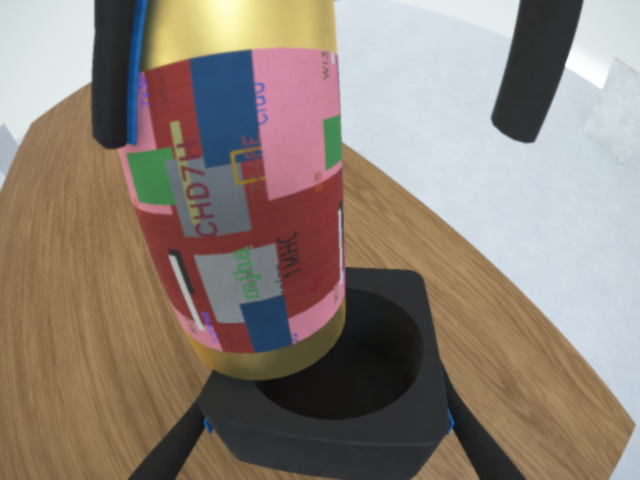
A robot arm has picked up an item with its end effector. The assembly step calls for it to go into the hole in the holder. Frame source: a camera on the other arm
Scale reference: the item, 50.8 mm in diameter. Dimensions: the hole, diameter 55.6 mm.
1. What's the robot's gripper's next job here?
Tilt the item's rear end 3° further from the camera, pivoting on its leading end. Shift the item 20 mm to the right and 10 mm nearer to the camera. Then guide it straight in.
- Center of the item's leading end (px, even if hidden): [266, 317]
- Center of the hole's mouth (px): [334, 340]
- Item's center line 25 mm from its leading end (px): [251, 252]
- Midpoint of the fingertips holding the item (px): [227, 119]
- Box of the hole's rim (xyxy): [243, 287, 424, 419]
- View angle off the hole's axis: 43°
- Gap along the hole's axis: 4 mm
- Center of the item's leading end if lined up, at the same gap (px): [333, 331]
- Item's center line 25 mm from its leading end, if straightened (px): [253, 249]
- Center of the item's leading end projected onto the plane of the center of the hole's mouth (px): [267, 325]
